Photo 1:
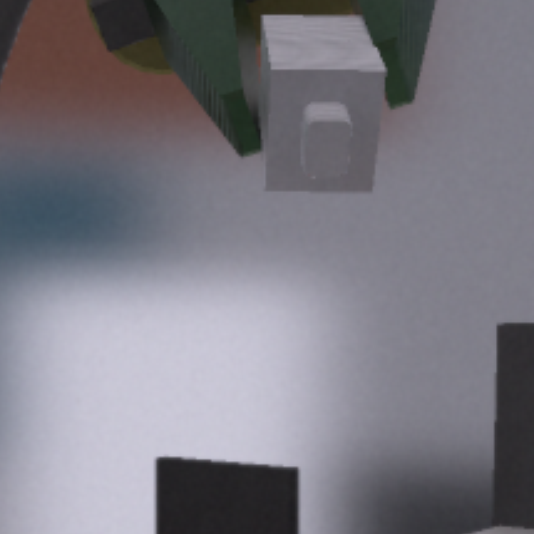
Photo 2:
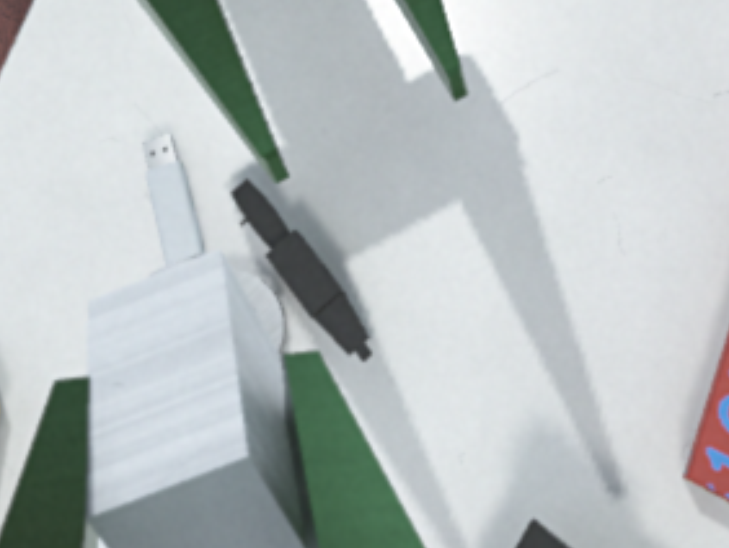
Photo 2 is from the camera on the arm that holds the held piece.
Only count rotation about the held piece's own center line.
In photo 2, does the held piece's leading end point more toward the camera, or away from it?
away
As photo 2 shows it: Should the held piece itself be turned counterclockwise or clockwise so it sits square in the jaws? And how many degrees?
clockwise, 20°
